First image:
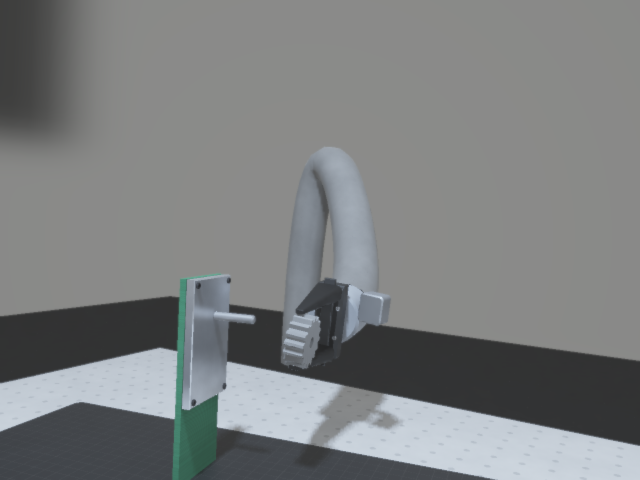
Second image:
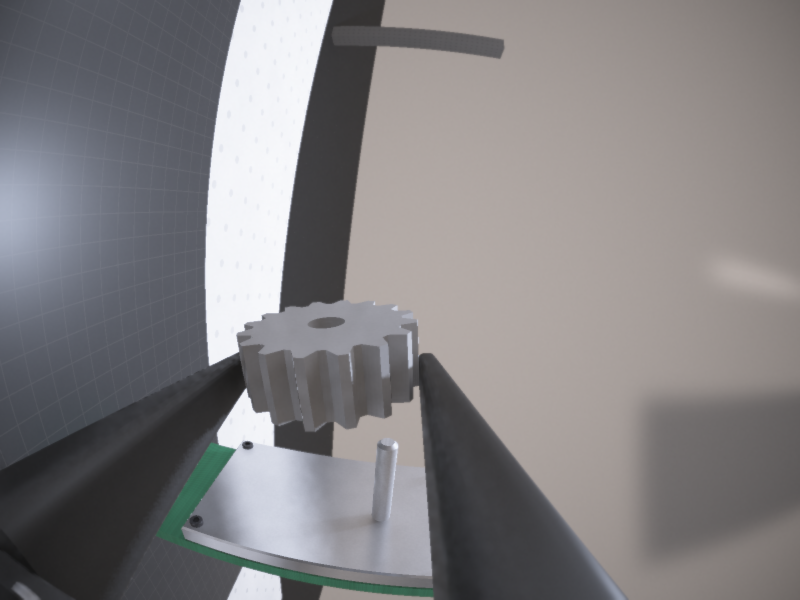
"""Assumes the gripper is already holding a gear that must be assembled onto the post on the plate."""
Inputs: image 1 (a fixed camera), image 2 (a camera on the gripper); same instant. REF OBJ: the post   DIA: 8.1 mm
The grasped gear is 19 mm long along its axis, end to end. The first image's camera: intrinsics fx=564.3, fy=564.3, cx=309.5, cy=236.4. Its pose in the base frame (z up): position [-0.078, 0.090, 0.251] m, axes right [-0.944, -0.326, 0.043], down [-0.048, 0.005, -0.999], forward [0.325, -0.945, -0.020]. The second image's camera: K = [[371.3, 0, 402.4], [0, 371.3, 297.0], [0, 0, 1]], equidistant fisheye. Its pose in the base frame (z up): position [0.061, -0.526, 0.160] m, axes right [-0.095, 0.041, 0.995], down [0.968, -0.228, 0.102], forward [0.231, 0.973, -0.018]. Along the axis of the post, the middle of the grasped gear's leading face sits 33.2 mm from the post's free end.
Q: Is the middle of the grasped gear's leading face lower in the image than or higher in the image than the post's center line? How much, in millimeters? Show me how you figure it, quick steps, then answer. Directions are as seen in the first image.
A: Leading end at (293, 337), post at (254, 319)
Gap along the axis ≈ 33.2 mm
Pushed straight on, it lands at (262, 334)
Its miss has a component of 13.6 px down in the image
Scale that way ≈ 1.03 px/mm
Offset = 13.6 / 1.03 = 13.2 mm
=> 13.2 mm lower

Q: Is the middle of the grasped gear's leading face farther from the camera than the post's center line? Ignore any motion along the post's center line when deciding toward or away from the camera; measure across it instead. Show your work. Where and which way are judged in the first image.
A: The first image: leading end at (293, 337), post at (254, 319)
The second image: leading end at (333, 383), post at (387, 441)
Let g be the gap along the axis, d the offset away from the first image's camera, and s the offset downward in the first image
s ≈ 13.2 mm
In the first image it looks 39.7 mm out along the axis: 0.91 g + 0.4 d - 0.01 s = 39.7
In the second image it looks 15.4 mm out along the axis: 0.81 g - 0.57 d + 0.13 s = 15.4
Solving: g = 33.4 mm, d = 23.5 mm
=> yes

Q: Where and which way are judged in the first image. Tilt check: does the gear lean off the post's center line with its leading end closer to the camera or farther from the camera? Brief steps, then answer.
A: If it were straight, the gear would be seen about 70° from end-on
It's seen about 72° from end-on
Its back end leans 72 - 70 = 2° farther from the camera, so its leading end points closer to the camera
=> closer

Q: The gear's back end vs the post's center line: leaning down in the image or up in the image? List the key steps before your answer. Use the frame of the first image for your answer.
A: Leading end at (293, 337)
10 mm back along its center line: (302, 340)
If it were straight, that would be at (302, 339)
The difference has a component of 1.3 px down in the image
At about 1.04 px/mm, that's 1.3 / 1.04 = 1.2 mm
Its back end leans asin(1.2 / 10) = 7° that way, so its leading end points up in the image
=> down

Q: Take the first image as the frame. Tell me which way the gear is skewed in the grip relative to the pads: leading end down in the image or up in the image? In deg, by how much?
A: 2° up
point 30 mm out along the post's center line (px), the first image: (283, 322)
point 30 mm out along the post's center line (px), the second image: (394, 372)
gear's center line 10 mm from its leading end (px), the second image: (329, 353)
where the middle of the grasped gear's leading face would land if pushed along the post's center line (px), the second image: (332, 468)

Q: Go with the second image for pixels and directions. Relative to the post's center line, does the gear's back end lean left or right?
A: left

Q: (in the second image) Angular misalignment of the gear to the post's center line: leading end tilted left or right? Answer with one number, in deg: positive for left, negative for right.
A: -8
